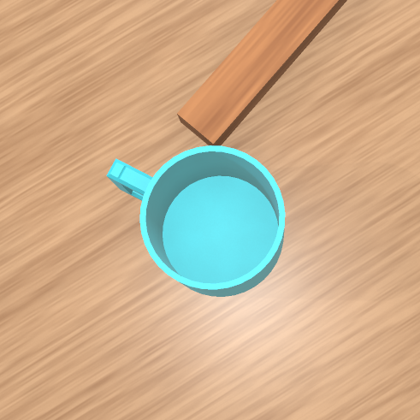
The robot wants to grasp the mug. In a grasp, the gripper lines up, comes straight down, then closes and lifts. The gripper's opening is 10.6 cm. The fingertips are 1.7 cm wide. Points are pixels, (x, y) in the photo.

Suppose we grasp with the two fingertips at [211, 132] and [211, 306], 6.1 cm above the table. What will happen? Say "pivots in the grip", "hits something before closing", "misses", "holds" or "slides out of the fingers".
holds
